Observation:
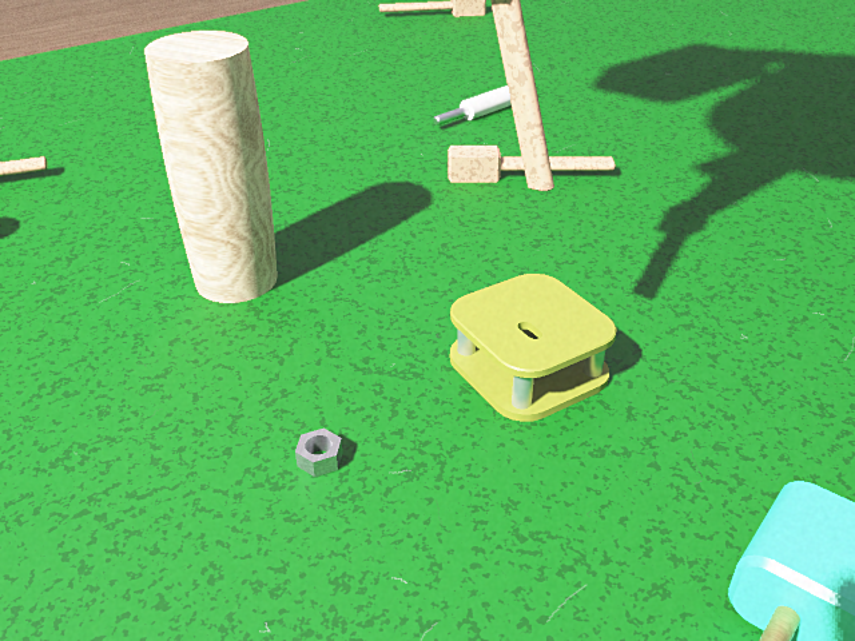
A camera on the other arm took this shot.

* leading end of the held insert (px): (541, 188)
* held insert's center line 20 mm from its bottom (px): (524, 99)
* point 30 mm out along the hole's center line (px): (539, 225)
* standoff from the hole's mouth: 40 mm
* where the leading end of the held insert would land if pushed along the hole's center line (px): (528, 330)
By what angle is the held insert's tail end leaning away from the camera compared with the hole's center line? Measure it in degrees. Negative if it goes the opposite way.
7
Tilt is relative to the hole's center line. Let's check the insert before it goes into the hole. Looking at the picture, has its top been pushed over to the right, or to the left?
Left
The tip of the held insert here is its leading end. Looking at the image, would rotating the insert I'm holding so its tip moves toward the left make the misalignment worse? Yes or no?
No
